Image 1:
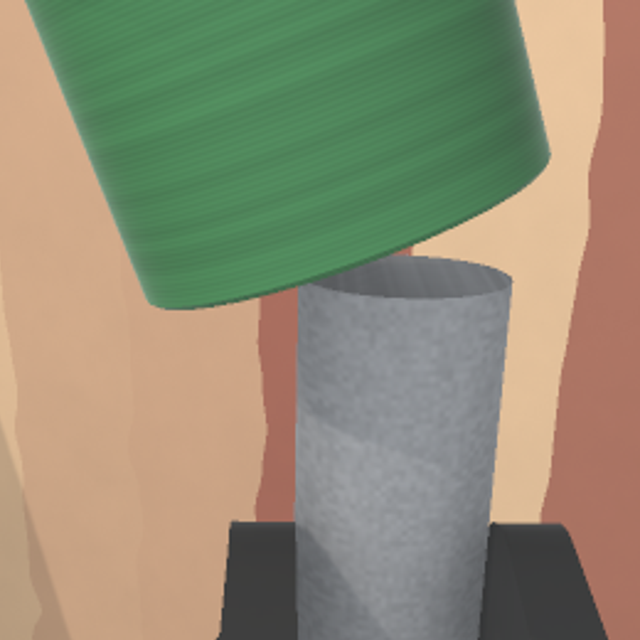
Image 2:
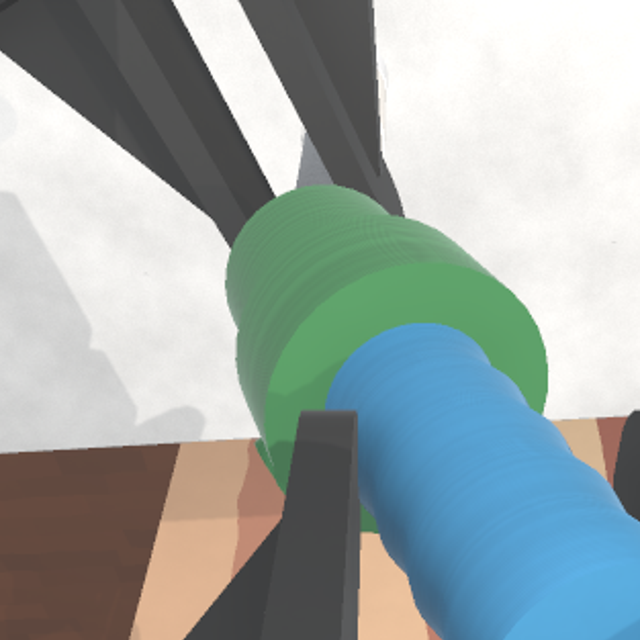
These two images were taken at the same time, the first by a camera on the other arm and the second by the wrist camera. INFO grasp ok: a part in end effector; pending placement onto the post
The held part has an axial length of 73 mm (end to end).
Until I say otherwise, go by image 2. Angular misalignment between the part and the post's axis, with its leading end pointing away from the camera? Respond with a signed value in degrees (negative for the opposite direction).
12

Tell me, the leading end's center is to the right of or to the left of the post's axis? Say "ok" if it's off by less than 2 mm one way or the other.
ok

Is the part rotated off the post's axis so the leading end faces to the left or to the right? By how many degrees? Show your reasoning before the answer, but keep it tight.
Leading end at (319, 280)
50 mm back along its center line: (467, 484)
If it were straight, that would be at (285, 576)
The difference has a component of 166.9 px to the right
At about 11.78 px/mm, that's 166.9 / 11.78 = 14.2 mm
Its back end leans asin(14.2 / 50) = 16° that way, so its leading end points to the left
Answer: 16° left

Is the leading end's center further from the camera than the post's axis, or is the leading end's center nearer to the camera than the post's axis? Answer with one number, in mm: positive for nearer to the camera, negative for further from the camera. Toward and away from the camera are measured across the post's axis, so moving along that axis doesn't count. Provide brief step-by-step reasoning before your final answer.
Image 2: leading end at (319, 280), post at (324, 326)
Image 1: leading end at (344, 228), post at (405, 275)
Let g be the gap along the axis, d the offset away from image 2's camera, and s the offset to the right in image 2
s ≈ -1.2 mm
In image 2 it looks -5.5 mm out along the axis: 0.54 g + 0.84 d + 0.01 s = -5.5
In image 1 it looks 2.4 mm out along the axis: 0.98 g + 0.17 d + 0.1 s = 2.4
Solving: g = 4.2 mm, d = -9.2 mm
Answer: 9.2
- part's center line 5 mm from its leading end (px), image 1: (314, 136)
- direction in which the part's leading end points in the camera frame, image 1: [0.33, 0.84, 0.44]
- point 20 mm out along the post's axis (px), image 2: (314, 419)
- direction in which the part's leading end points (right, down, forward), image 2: [-0.32, -0.53, 0.79]
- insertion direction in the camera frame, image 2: [-0.01, -0.68, 0.73]
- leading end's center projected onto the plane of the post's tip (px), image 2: (321, 263)
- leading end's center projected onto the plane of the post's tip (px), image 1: (341, 302)
